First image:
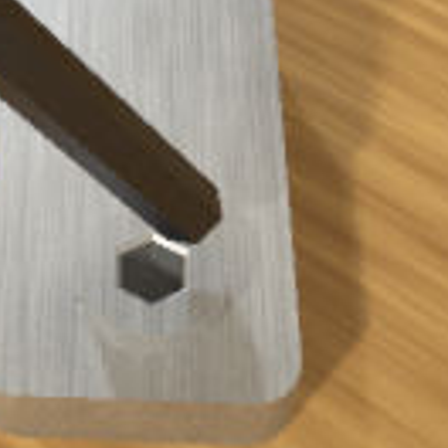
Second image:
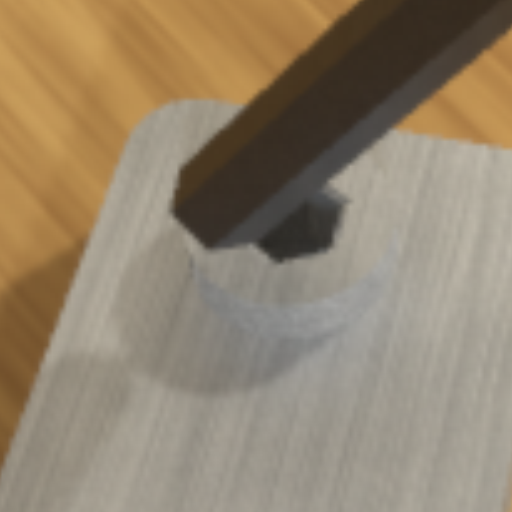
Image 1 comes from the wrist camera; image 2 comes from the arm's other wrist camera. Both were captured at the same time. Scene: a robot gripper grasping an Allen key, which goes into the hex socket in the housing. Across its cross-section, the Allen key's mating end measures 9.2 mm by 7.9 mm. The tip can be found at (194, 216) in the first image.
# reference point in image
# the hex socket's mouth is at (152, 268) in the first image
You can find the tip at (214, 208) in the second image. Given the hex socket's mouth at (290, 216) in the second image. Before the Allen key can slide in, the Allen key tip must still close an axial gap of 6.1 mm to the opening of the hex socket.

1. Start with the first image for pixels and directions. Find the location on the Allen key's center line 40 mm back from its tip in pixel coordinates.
(8, 50)
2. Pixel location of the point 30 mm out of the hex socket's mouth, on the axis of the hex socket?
(155, 132)
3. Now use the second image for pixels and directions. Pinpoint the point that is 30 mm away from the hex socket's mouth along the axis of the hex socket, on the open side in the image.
(265, 11)
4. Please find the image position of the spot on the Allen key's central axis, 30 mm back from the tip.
(386, 56)
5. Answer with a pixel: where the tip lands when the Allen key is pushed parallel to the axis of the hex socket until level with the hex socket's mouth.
(221, 245)
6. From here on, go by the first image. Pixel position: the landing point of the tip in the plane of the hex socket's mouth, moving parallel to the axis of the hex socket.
(192, 241)
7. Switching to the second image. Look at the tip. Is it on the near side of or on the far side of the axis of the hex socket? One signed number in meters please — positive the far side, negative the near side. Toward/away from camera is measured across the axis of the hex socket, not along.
-0.002
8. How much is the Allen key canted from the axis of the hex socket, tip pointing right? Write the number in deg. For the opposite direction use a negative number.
-29.3
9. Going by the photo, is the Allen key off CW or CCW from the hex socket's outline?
It's off 6.4° CCW.
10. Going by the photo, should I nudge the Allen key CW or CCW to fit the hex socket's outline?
Nudge it 6.4° CW.
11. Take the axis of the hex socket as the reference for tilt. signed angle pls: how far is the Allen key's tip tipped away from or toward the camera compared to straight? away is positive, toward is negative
+11.8°
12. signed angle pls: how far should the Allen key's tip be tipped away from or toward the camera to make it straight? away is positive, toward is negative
-11.8°
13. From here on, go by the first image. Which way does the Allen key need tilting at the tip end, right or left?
Left
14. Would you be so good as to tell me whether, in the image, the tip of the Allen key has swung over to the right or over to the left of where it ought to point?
It has swung 31.3° over to the right.
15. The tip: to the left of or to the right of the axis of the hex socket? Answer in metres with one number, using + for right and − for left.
0.005
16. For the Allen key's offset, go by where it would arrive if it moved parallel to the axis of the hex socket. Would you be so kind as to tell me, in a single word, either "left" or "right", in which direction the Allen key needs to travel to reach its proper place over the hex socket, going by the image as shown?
left
